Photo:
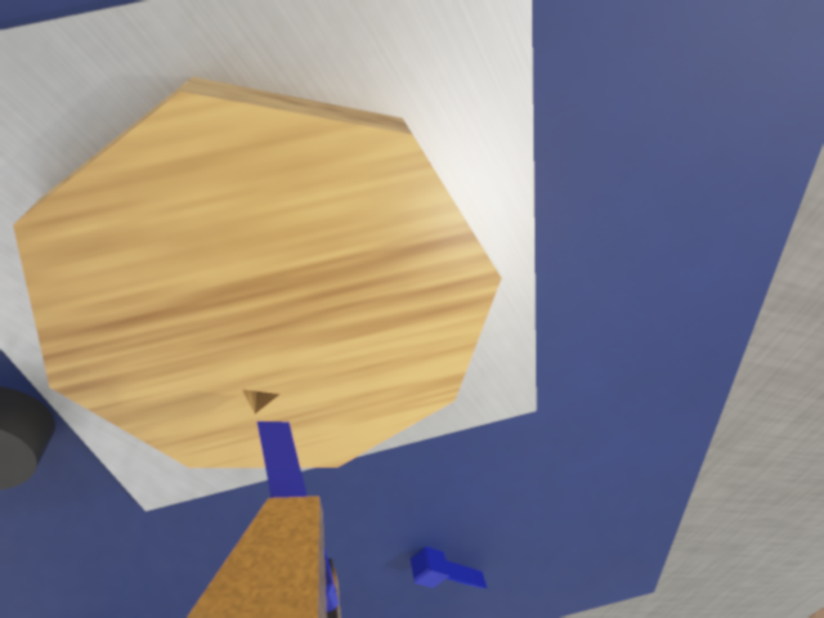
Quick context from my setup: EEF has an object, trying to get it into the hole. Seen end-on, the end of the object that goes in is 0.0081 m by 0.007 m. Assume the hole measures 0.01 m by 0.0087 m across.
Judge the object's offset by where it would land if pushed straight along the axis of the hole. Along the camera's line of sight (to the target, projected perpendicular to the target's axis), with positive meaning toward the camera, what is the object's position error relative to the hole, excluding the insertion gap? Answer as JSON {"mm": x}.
{"mm": 3.0}

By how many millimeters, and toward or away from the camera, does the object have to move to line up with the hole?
3.0 mm away from the camera.

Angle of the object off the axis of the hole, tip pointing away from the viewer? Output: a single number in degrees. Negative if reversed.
-4

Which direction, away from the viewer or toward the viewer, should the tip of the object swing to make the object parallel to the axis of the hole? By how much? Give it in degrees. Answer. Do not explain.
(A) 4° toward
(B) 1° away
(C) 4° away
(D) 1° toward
C

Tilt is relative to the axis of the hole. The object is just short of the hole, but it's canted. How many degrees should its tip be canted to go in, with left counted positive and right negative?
-12°

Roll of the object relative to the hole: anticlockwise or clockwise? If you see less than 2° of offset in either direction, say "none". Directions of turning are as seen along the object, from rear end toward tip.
clockwise

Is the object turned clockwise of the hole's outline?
Yes.

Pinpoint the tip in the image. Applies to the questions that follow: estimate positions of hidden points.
(269, 425)

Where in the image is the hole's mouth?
(259, 399)

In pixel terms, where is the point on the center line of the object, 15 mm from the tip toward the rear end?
(280, 479)

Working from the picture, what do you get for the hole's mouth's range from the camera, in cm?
13.9 cm

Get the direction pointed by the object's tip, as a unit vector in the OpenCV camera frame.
[-0.36, -0.64, 0.68]

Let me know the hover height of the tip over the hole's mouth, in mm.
11.8 mm

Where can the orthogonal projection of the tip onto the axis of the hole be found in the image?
(256, 434)

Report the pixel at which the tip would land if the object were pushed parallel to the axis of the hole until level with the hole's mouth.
(271, 391)
